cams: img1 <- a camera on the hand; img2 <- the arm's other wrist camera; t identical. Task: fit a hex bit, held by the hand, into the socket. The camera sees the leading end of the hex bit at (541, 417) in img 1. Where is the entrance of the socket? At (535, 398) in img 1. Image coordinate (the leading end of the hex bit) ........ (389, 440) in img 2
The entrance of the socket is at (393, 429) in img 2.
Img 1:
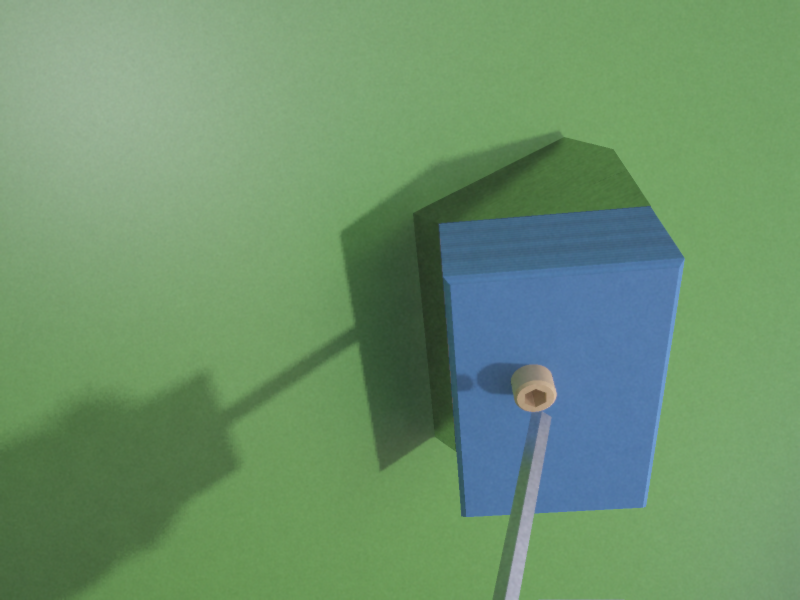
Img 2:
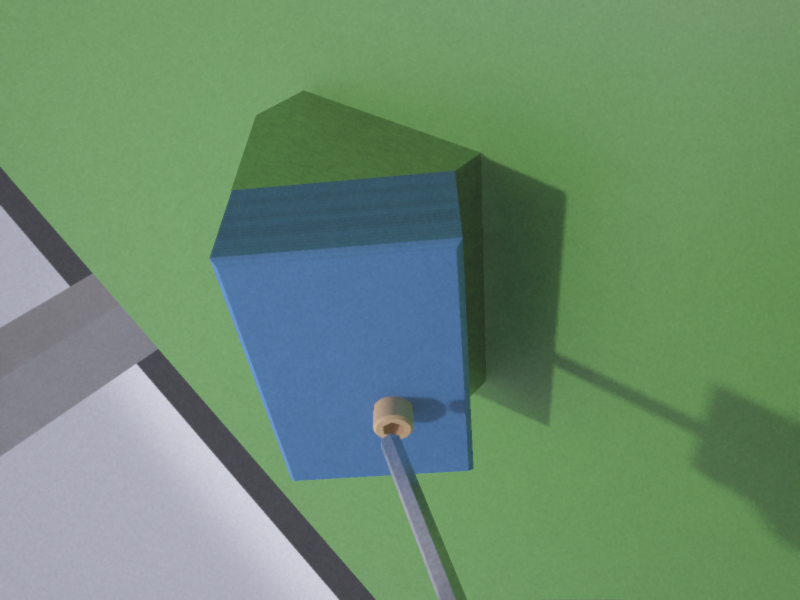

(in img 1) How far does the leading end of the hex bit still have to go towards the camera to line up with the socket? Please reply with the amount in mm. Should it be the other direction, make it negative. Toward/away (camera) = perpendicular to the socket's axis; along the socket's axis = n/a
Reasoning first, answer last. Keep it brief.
Img 1: tip at (541, 417), socket at (535, 398)
Img 2: tip at (389, 440), socket at (393, 429)
Let g be the gap along the axis, d the offset away from img 1's camera, and s the offset to the right in img 1
s ≈ 0.2 mm
In img 1 it looks 2.8 mm out along the axis: 0.68 g + 0.73 d = 2.8
In img 2 it looks 1.6 mm out along the axis: 0.8 g - 0.58 d + 0.17 s = 1.6
Solving: g = 2.8 mm, d = 1.2 mm
=> 1.2
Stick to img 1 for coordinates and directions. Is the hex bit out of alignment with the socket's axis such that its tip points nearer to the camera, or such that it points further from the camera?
nearer
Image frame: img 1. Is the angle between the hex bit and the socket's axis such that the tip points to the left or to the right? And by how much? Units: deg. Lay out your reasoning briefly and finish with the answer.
Tip at (541, 417)
20 mm back along its center line: (516, 544)
If it were straight, that would be at (568, 537)
The difference has a component of 53.1 px to the left
At about 8.49 px/mm, that's 53.1 / 8.49 = 6.3 mm
Its back end leans asin(6.3 / 20) = 18° that way, so its tip points to the right
=> right, 18°
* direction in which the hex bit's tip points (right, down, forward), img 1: [0.30, -0.65, 0.70]
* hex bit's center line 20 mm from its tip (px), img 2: (434, 553)
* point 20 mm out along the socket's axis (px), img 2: (392, 556)
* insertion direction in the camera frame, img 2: [0.00, -0.67, 0.74]
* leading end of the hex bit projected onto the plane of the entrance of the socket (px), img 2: (390, 425)
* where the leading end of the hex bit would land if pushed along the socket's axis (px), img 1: (538, 403)
